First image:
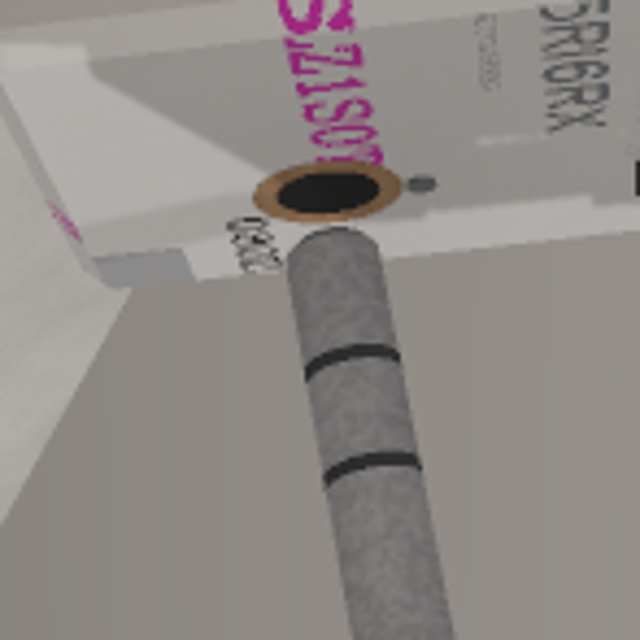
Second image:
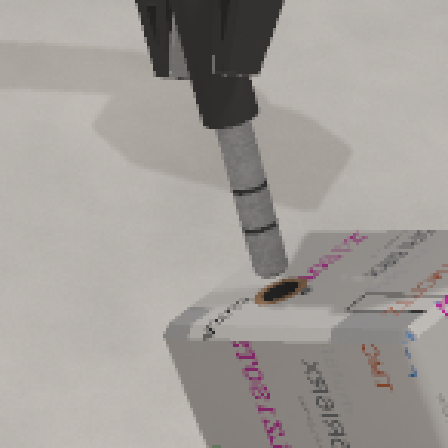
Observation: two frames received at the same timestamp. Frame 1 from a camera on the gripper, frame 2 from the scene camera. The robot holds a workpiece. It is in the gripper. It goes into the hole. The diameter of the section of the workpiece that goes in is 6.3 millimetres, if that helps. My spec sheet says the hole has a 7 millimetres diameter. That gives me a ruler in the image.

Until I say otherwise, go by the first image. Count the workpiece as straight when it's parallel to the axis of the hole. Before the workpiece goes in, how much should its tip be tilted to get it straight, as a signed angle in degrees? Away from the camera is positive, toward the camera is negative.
-3°
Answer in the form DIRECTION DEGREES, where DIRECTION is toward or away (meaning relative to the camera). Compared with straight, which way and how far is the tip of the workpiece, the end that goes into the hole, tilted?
away 3
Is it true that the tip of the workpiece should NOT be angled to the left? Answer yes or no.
yes
